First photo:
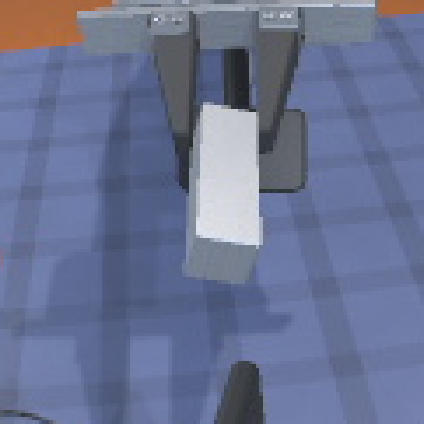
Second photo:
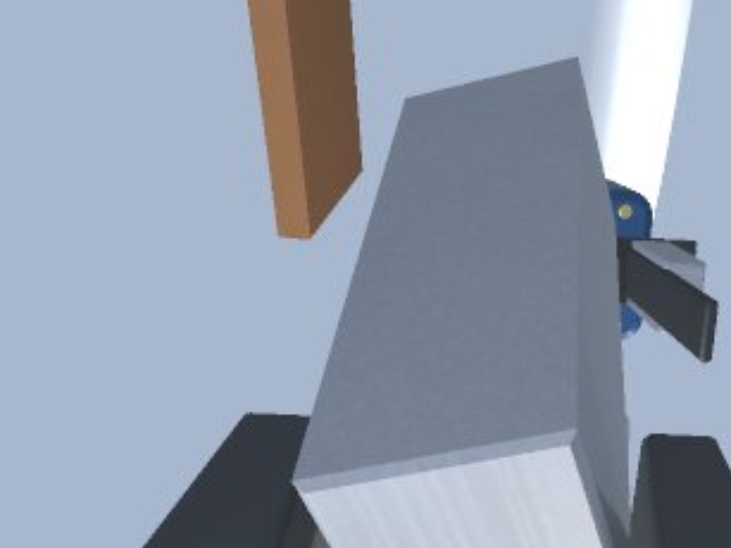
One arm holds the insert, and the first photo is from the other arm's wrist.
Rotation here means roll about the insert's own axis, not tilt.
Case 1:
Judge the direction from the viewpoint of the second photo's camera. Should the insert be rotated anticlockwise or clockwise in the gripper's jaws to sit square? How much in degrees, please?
17° clockwise

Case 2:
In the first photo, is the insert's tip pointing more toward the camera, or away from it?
Toward

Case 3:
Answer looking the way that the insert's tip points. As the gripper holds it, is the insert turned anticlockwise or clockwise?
Anticlockwise
